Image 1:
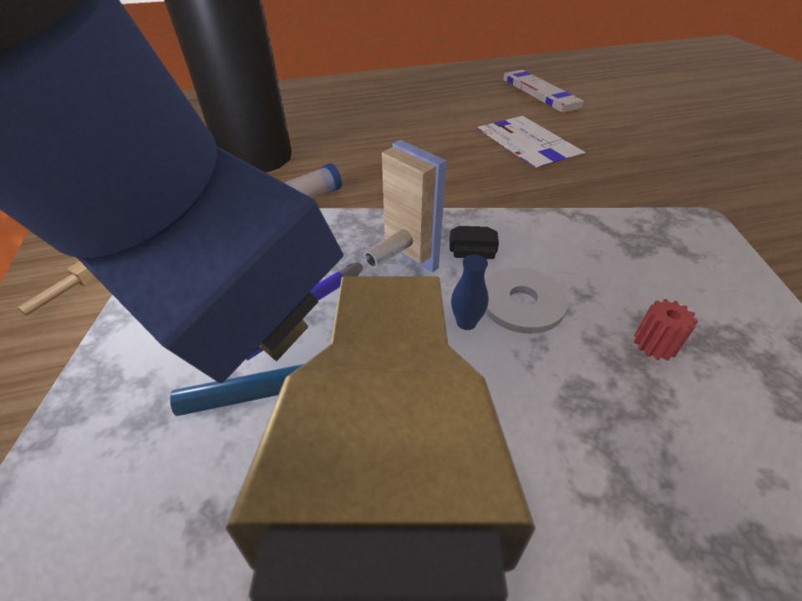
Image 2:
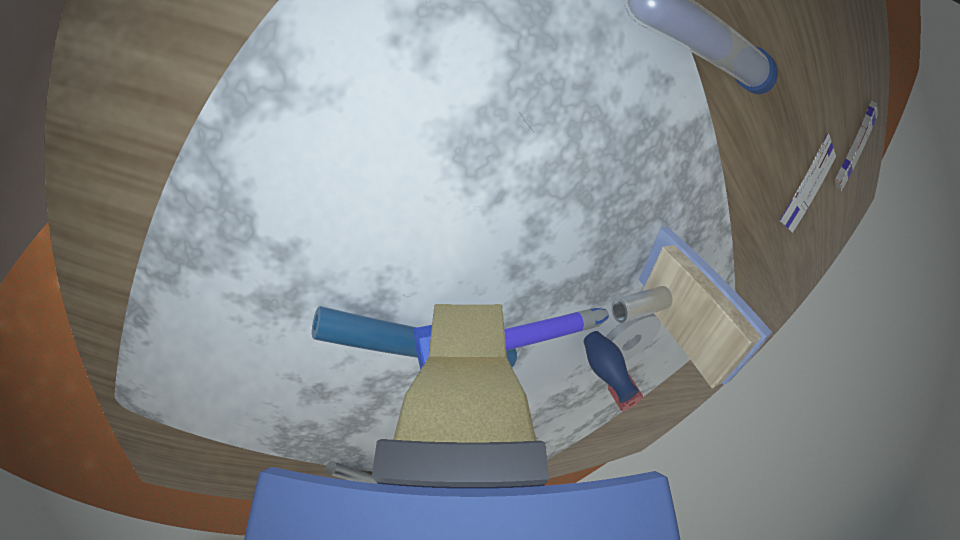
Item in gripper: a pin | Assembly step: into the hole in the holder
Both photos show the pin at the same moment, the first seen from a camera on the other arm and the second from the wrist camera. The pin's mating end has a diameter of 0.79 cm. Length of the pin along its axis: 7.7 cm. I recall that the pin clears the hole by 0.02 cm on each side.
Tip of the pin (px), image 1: [360, 266]
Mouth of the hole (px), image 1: [370, 259]
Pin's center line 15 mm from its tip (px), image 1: [338, 279]
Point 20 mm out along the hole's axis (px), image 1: [342, 276]
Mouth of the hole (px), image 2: [619, 310]
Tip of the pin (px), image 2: [605, 314]
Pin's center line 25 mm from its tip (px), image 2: [553, 328]
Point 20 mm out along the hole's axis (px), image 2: [580, 320]
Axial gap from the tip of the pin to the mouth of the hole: 0.0077 m
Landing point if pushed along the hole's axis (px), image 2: [619, 310]
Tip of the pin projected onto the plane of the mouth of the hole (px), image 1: [370, 259]
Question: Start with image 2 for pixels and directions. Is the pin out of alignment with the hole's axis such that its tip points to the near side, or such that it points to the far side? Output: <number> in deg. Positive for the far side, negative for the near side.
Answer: 0
